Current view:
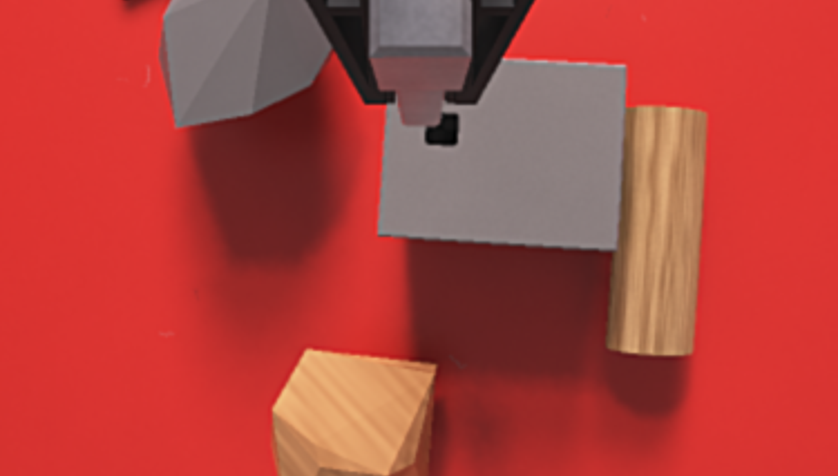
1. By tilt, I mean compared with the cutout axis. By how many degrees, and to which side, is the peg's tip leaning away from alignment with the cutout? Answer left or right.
7 degrees, left
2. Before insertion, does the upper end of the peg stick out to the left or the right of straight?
right
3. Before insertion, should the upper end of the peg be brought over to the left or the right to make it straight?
left
